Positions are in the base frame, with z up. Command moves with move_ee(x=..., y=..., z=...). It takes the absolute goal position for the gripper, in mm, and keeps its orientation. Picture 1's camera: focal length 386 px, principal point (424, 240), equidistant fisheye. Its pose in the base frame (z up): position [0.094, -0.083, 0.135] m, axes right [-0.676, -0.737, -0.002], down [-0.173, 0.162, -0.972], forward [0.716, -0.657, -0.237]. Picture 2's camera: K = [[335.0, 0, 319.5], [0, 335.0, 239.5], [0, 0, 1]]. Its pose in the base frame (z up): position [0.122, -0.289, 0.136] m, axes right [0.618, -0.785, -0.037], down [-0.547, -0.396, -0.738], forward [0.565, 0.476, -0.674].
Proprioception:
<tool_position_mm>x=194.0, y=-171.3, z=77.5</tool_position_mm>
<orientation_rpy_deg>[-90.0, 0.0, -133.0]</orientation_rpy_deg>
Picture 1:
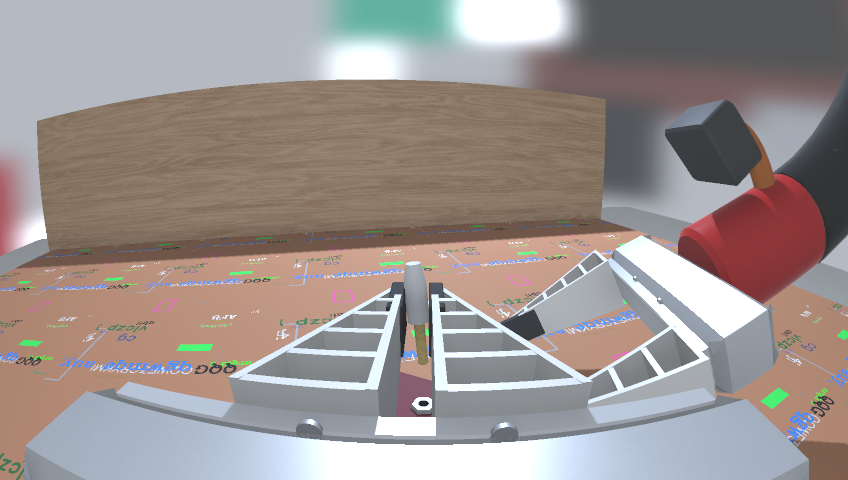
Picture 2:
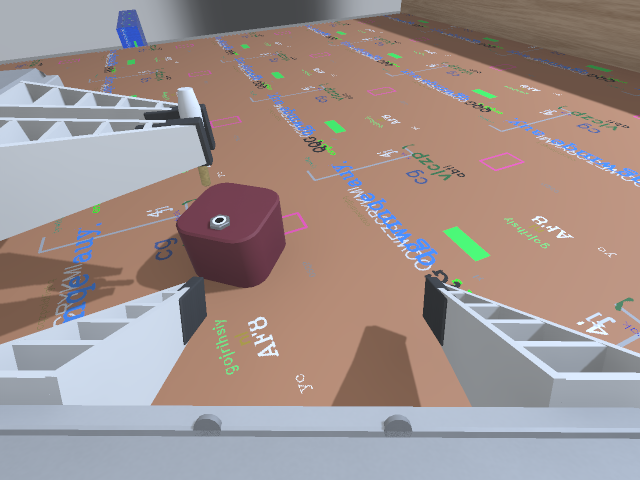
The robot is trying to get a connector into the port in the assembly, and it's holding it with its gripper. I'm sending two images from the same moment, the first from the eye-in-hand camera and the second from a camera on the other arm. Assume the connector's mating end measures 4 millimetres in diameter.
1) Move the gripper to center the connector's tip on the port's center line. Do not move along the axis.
move_ee(x=194.5, y=-171.8, z=77.5)
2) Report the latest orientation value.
[-90.0, 0.0, -133.0]
